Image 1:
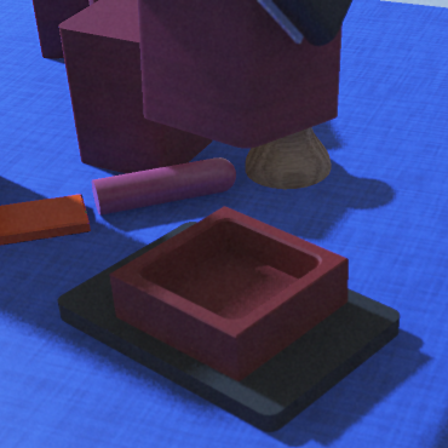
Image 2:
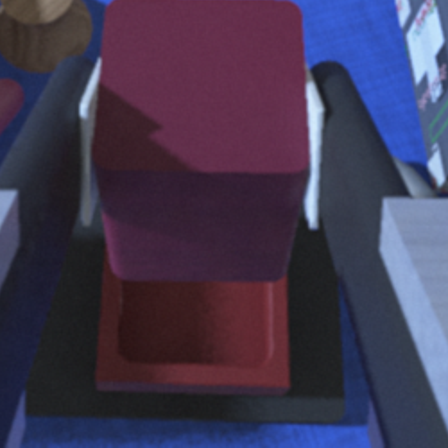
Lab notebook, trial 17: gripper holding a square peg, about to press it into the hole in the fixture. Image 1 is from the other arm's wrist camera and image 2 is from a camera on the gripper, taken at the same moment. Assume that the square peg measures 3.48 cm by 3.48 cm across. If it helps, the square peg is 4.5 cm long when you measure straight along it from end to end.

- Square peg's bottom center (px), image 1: (241, 115)
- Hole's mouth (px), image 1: (229, 265)
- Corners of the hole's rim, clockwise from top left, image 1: (133, 271), (225, 216), (325, 259), (234, 321)
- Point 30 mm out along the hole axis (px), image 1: (222, 157)
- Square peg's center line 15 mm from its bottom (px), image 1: (241, 50)
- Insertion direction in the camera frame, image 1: [0.02, 0.73, 0.69]
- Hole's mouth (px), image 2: (195, 285)
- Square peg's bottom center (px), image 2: (200, 199)
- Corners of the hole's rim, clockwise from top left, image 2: (125, 210), (268, 216), (270, 365), (116, 361)
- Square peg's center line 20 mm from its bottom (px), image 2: (201, 152)
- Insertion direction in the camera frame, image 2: [-0.06, 0.50, 0.86]
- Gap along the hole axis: 36.9 mm
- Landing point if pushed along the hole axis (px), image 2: (191, 249)
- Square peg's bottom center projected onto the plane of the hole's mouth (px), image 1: (247, 249)
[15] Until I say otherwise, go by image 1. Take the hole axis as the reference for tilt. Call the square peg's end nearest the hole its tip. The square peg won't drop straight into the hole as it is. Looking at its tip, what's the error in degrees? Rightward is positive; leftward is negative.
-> -3°
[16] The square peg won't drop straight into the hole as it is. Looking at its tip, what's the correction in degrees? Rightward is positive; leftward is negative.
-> +3°
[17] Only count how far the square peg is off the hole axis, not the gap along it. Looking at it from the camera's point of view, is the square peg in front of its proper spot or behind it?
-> behind
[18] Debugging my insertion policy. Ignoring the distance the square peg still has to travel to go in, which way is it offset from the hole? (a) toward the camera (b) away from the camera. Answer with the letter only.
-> b
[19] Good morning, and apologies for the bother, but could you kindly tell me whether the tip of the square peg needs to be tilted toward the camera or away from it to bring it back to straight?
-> Away
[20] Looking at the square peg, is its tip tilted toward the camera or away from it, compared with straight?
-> toward
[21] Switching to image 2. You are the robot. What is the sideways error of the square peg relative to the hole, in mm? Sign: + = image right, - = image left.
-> -1.1 mm
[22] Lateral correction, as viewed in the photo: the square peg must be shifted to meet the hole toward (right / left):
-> Right
